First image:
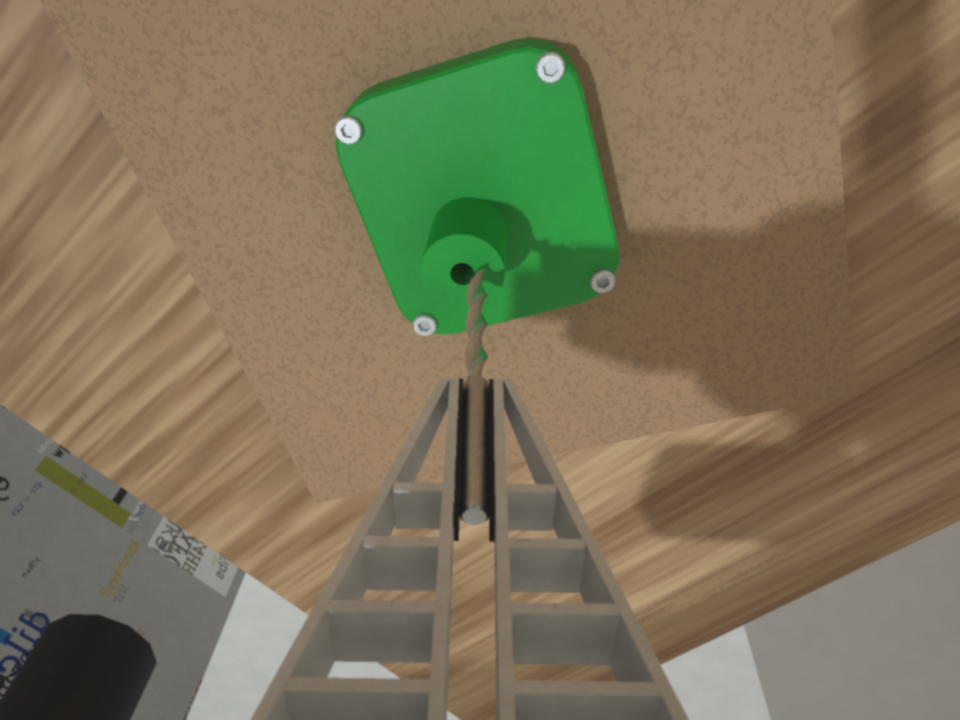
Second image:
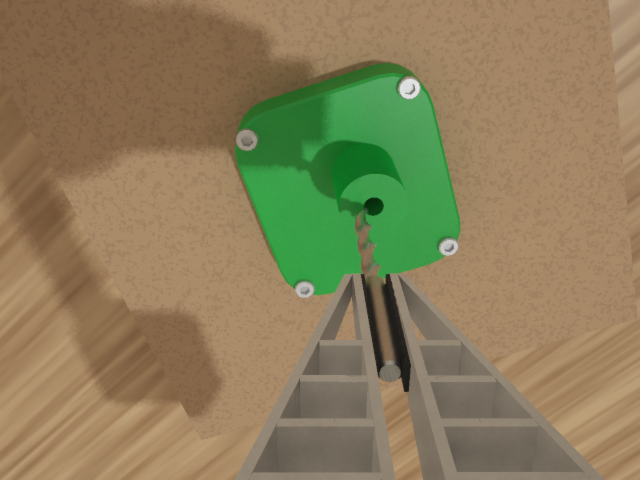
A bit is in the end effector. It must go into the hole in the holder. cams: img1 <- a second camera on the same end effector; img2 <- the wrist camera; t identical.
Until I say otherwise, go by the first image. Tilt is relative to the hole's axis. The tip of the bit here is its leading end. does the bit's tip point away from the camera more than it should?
no

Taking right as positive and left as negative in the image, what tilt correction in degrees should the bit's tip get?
3.3°

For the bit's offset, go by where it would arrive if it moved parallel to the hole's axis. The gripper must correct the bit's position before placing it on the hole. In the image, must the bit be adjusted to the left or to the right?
To the left

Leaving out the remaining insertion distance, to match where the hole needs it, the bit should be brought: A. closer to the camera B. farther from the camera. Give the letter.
B
